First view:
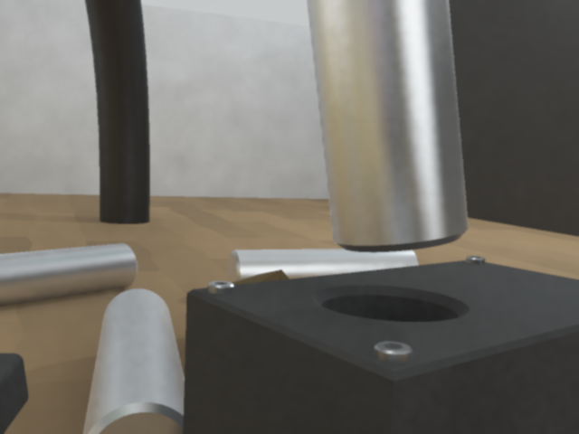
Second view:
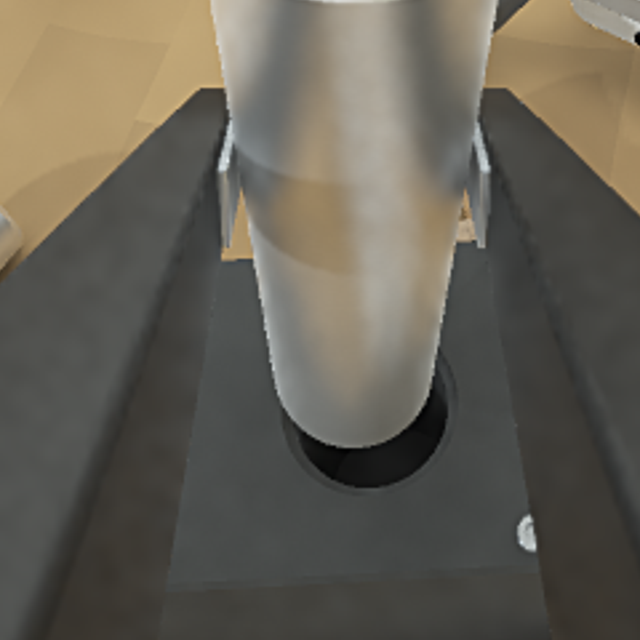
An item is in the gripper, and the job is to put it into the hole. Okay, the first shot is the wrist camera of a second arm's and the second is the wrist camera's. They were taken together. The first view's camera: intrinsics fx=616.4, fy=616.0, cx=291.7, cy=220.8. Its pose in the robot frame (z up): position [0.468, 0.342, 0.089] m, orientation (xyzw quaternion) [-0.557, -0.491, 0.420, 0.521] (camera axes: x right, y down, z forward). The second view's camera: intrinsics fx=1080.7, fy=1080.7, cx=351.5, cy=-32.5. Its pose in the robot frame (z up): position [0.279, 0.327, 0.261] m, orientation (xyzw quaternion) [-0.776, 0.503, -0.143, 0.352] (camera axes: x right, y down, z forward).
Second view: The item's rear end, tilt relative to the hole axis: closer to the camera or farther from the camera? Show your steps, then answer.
If it were straight, the item would be seen about 25° from end-on
It's seen about 19° from end-on
Its rear end leans 25 - 19 = 6° closer to the camera, so its tip points farther from the camera
So: closer
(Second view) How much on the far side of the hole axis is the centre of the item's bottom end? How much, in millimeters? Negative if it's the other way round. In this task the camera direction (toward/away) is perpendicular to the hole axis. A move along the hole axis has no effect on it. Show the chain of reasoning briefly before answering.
The second view: tip at (353, 367), hole at (368, 402)
The first view: tip at (400, 241), hole at (389, 301)
Let g be the gap along the axis, d the offset away from the second view's camera, and s the offset to the right in the second view
s ≈ -0.9 mm
In the second view it looks 6.4 mm out along the axis: 0.39 g + 0.92 d = 6.4
In the first view it looks 13.0 mm out along the axis: 0.98 g - 0.1 d - 0.2 s = 13.0
Solving: g = 13.2 mm, d = 1.4 mm
So: 1.4
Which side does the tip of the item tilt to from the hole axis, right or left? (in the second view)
left
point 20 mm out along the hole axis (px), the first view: (394, 209)
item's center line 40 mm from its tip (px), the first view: (381, 52)
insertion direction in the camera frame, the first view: [-0.04, 0.99, 0.10]
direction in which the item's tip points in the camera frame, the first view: [0.12, 0.99, 0.11]
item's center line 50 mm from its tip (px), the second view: (353, 249)
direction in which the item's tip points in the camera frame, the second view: [0.00, 0.63, 0.78]
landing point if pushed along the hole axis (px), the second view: (362, 397)
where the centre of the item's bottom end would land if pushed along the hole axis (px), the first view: (396, 301)
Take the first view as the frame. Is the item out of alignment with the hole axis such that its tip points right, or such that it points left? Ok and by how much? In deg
right, 9 deg
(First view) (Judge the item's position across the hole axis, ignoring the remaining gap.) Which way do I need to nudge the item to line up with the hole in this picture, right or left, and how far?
Left, 1.5 mm
